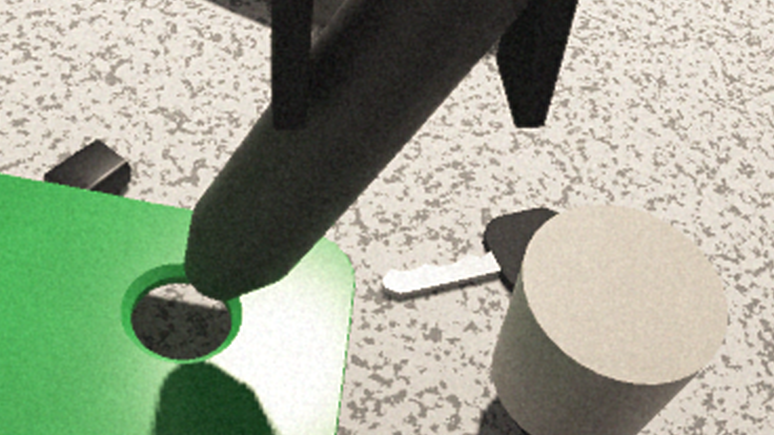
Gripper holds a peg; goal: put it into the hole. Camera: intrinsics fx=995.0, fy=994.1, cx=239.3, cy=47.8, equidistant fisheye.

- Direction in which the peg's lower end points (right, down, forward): [-0.44, 0.66, 0.60]
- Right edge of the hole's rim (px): [233, 315]

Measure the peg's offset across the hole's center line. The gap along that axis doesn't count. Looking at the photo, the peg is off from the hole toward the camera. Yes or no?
Yes
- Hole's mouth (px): [181, 311]

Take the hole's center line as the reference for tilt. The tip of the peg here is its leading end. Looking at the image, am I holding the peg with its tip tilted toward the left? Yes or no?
Yes
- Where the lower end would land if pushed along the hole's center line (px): [209, 332]
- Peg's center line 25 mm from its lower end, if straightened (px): [222, 180]
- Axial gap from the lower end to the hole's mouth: 20.4 mm
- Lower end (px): [214, 272]
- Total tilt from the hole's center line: 22°
